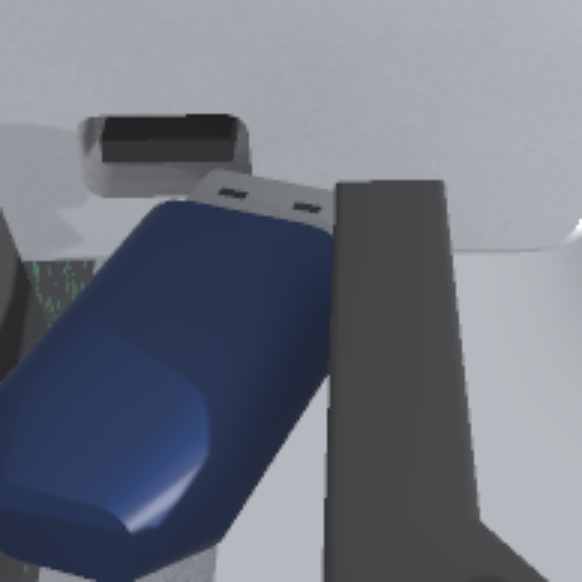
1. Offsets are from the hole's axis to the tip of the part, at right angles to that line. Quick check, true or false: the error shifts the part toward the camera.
True
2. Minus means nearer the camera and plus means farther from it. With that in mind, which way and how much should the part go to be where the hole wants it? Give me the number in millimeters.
+5.1 mm
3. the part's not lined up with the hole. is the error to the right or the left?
to the right
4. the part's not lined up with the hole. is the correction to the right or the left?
to the left
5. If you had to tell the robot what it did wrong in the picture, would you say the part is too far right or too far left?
I'd say it's too far right.
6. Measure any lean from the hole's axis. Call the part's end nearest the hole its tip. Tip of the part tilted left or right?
Right
